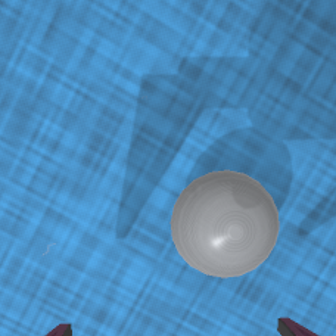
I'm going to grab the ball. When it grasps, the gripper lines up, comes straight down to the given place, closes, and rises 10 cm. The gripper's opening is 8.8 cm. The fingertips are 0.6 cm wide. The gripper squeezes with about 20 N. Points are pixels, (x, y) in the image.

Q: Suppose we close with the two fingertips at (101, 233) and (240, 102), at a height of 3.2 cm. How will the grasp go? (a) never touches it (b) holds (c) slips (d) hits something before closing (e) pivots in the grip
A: a
